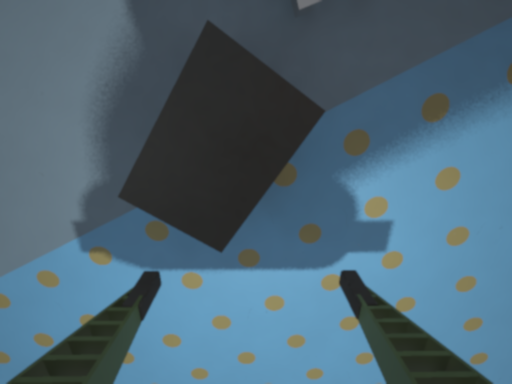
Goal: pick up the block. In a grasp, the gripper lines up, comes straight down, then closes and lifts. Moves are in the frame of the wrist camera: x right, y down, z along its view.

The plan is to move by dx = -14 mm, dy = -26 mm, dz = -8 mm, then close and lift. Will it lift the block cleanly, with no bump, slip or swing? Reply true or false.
false
